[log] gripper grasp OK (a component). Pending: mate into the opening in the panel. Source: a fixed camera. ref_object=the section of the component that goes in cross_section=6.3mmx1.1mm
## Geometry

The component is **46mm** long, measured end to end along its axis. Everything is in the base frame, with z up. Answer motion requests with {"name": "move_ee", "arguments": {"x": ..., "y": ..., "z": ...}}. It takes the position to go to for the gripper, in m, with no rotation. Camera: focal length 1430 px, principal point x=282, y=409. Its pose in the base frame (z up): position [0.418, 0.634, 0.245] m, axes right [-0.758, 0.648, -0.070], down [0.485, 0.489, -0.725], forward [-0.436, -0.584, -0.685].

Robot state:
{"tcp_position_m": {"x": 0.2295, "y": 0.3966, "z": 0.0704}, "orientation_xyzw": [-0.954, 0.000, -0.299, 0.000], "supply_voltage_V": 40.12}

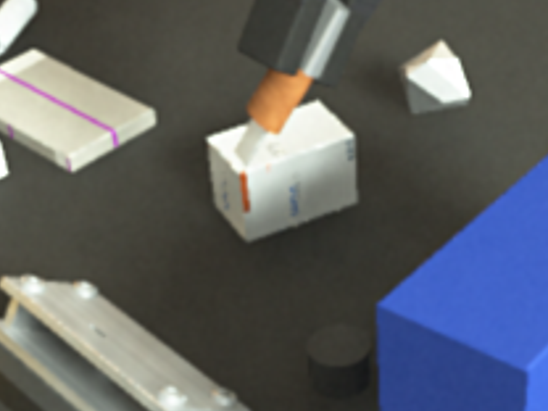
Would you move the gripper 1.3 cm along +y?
{"name": "move_ee", "arguments": {"x": 0.2295, "y": 0.4096, "z": 0.0704}}
